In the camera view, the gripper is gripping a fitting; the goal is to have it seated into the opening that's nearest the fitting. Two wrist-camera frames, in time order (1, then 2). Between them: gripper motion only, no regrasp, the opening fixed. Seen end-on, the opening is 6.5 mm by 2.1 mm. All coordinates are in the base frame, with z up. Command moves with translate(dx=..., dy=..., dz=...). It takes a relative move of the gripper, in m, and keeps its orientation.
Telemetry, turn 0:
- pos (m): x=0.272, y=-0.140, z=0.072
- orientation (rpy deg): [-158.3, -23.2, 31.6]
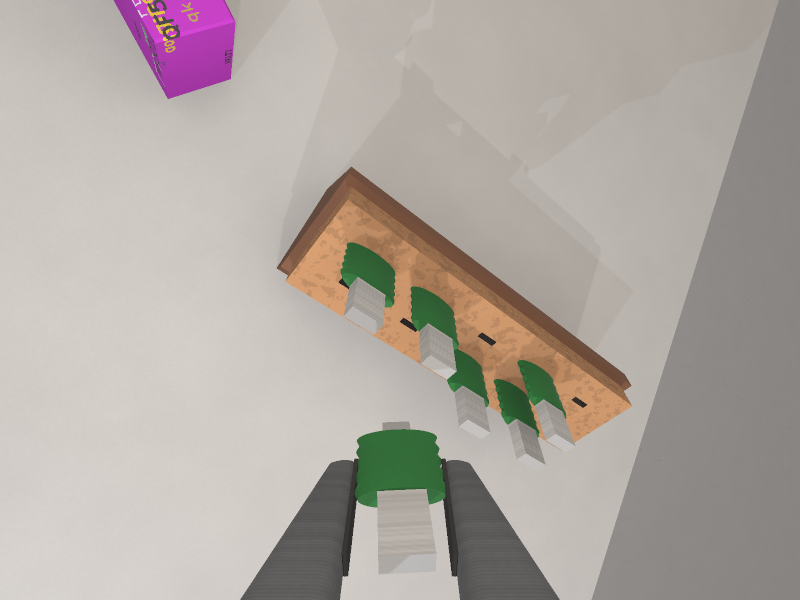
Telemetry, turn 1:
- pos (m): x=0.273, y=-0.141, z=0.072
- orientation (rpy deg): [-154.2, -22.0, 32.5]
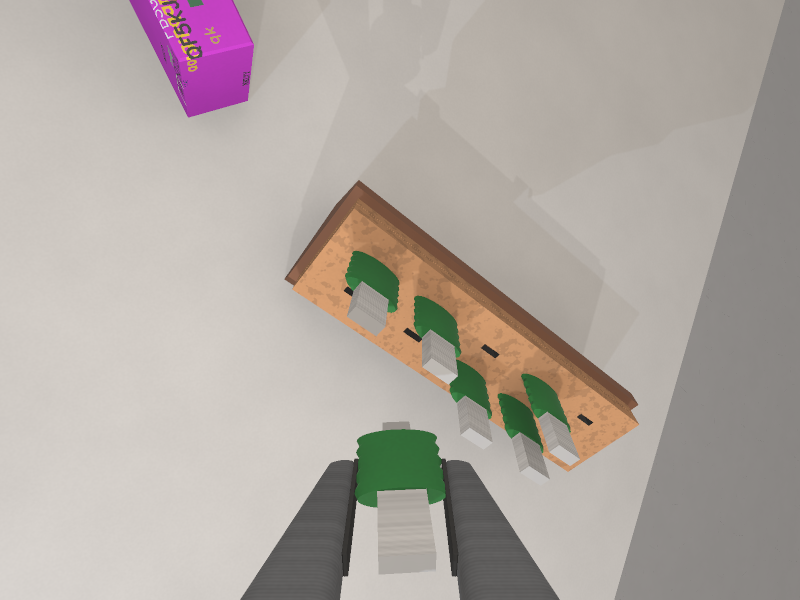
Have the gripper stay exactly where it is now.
translate(dx=0.000, dy=0.000, dz=0.000)
